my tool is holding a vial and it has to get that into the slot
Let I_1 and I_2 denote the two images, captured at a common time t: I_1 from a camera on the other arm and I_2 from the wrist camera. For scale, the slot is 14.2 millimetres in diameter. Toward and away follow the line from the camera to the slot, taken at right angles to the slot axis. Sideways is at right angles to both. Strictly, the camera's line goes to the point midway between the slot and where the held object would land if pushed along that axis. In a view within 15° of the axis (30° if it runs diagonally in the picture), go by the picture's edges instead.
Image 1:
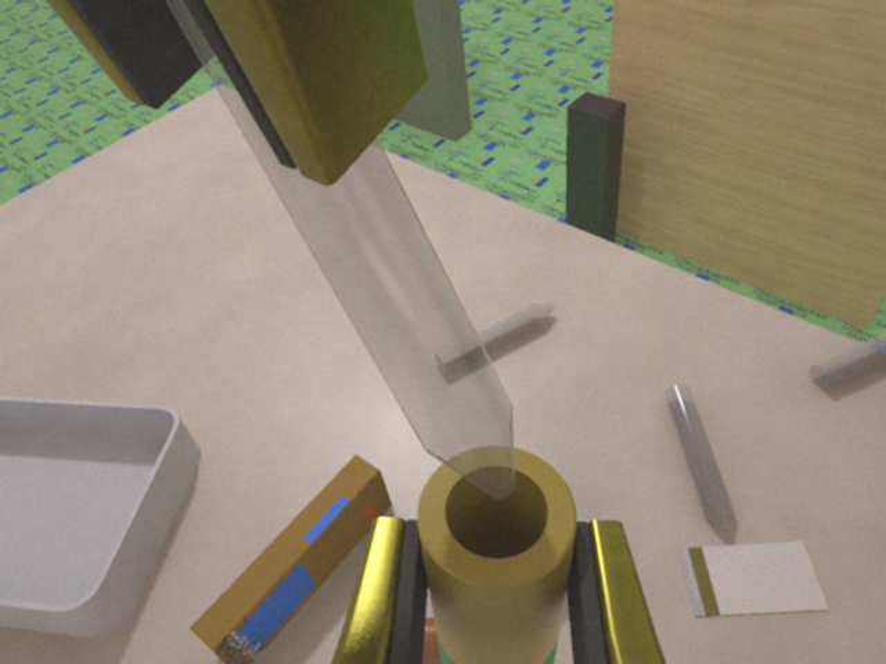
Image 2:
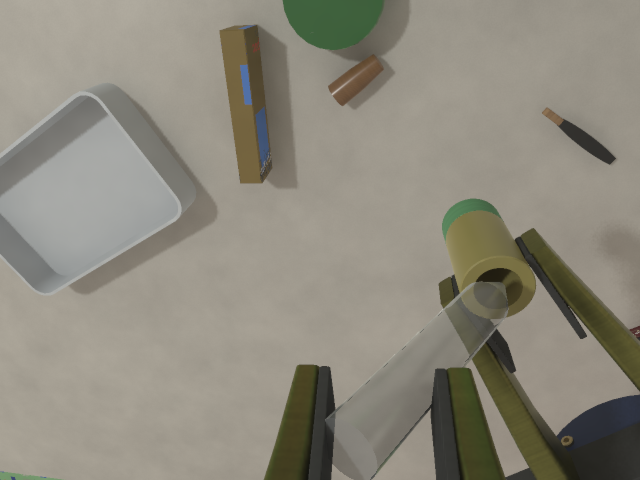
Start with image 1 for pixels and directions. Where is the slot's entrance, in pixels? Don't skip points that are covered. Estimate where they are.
x=496, y=510
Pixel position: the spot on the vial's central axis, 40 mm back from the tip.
x=363, y=232
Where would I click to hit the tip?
x=503, y=491
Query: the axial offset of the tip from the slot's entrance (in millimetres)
2.3 mm
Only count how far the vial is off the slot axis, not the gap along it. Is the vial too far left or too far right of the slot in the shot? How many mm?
Right, 1.0 mm
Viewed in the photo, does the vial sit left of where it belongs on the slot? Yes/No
No
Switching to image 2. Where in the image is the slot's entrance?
x=497, y=289
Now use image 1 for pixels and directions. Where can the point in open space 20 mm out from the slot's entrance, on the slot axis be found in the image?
x=495, y=422
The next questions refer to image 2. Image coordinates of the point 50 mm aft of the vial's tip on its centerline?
x=417, y=374
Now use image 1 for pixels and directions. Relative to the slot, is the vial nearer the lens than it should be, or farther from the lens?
Farther
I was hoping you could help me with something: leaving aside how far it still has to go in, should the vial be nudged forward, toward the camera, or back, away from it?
forward
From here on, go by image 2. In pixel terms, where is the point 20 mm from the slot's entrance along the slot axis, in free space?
x=514, y=328
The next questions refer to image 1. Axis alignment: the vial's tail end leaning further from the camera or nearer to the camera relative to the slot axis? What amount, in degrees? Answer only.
Further, 22.1 degrees
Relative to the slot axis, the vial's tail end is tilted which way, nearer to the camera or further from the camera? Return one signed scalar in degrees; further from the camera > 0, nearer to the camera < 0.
22.1
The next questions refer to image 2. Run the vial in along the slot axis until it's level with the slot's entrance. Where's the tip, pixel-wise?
x=498, y=283
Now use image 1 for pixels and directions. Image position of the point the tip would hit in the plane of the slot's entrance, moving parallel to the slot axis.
x=503, y=499
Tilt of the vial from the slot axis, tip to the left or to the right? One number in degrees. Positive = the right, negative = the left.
24.2
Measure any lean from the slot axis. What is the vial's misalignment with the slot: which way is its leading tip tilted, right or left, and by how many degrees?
Right, 24.2 degrees
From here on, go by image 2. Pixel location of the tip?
x=499, y=287
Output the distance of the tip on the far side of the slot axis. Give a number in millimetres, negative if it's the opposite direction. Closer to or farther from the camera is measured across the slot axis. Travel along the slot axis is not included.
-1.8
